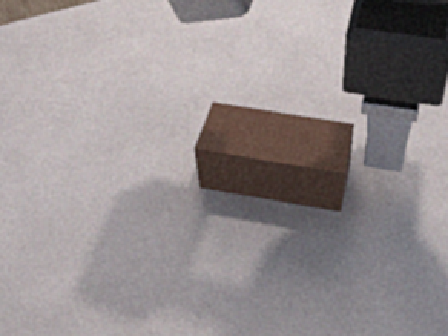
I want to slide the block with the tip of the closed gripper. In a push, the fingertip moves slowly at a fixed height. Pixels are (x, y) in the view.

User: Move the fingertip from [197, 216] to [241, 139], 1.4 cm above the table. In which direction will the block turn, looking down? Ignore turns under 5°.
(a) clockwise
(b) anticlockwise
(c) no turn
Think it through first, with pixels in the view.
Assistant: In the view, it goes mostly up.
The center of mass is at [276, 156].
The push's line passes left of the center of mass.
Pushing up, left of the center of mass, turns it clockwise.
Answer: a
